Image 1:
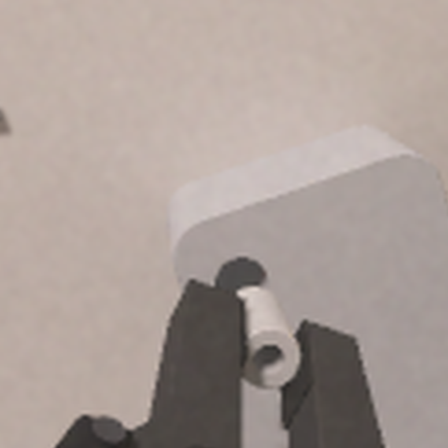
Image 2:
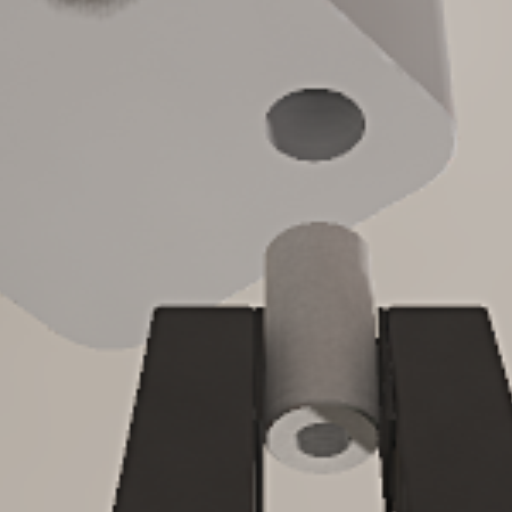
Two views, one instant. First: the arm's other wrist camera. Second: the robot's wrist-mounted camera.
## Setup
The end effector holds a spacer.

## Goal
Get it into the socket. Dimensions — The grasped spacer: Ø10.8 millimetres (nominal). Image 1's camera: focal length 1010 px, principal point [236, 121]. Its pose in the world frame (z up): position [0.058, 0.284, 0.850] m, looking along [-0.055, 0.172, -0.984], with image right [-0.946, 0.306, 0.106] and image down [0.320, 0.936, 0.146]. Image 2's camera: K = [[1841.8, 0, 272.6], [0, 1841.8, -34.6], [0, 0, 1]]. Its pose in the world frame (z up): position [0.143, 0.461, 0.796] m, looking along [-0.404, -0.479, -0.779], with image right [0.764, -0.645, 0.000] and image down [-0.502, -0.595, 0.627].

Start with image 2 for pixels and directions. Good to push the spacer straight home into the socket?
Yes. It's lined up and straight, so slide it straight in.
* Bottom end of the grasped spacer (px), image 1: [253, 314]
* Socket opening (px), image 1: [241, 283]
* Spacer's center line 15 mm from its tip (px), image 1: [263, 343]
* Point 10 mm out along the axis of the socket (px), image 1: [247, 298]
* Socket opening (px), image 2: [314, 125]
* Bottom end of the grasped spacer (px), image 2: [317, 259]
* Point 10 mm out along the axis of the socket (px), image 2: [316, 191]
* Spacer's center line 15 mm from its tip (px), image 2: [321, 378]
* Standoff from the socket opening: 19 mm
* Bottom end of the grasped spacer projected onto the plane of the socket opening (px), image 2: [314, 125]
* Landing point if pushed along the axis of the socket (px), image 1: [241, 283]
